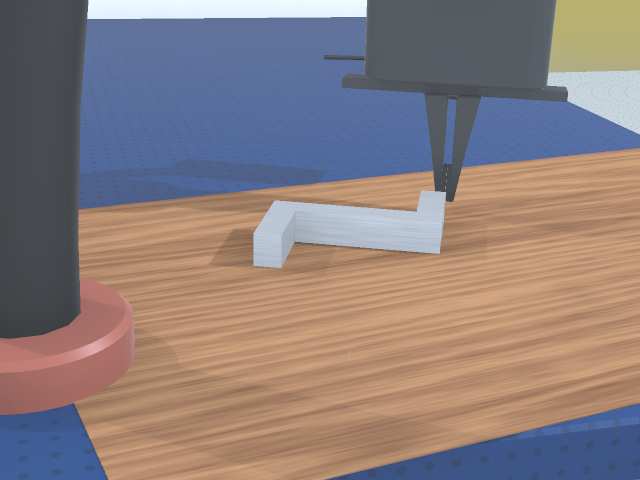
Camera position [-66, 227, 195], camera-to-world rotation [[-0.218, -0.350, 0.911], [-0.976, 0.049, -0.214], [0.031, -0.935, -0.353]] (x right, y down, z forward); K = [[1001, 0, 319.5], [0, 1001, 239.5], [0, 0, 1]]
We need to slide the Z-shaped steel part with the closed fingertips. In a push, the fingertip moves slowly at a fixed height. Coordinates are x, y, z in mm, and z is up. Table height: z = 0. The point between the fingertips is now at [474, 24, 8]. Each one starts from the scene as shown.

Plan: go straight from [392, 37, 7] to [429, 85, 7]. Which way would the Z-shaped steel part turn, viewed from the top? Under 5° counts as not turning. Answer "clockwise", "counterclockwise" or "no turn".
counterclockwise

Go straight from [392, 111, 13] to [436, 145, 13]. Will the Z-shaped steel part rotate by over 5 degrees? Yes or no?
Yes

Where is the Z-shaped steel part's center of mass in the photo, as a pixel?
[355, 226]

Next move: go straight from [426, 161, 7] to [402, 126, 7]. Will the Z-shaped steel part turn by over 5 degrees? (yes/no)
yes

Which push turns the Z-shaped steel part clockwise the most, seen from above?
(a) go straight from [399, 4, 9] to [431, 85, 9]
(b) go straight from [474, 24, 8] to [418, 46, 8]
(b)

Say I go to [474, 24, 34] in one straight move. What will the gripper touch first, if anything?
Nothing

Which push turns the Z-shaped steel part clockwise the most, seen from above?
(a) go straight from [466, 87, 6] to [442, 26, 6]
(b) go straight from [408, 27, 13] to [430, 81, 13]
(a)

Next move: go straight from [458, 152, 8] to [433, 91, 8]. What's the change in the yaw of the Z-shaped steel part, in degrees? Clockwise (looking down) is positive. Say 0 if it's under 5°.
0

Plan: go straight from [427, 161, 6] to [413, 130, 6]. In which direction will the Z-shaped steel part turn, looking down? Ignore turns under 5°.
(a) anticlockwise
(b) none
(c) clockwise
a

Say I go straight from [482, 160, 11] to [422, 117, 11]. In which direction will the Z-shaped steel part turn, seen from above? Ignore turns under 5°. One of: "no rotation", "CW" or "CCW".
CCW

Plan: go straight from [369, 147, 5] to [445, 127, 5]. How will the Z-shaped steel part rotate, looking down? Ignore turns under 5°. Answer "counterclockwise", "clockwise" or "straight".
clockwise

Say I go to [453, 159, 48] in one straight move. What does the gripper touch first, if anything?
Nothing

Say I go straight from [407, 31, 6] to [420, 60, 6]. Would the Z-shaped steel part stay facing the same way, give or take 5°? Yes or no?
Yes

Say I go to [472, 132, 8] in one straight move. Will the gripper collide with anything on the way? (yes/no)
no
